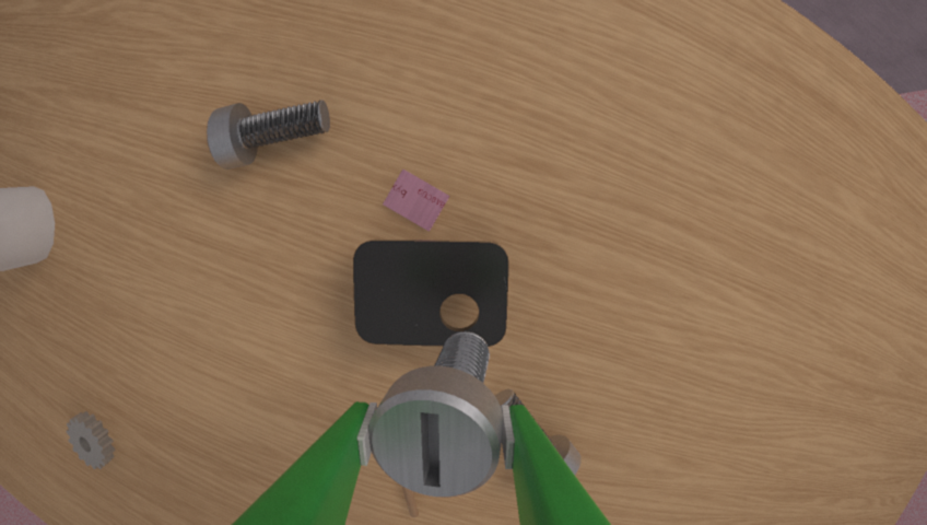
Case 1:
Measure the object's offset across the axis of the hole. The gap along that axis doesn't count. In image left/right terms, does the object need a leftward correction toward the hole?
Yes
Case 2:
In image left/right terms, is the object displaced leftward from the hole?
No
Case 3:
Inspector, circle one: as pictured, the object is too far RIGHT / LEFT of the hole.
Right
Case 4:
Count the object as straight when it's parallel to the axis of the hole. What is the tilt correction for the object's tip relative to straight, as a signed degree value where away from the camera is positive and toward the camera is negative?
+4°
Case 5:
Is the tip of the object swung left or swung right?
It's swung right.
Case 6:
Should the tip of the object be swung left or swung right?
It should be swung left.
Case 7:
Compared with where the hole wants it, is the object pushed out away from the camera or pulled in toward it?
Pushed out
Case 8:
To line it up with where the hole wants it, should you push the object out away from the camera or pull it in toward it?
Pull in
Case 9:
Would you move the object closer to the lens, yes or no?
Yes
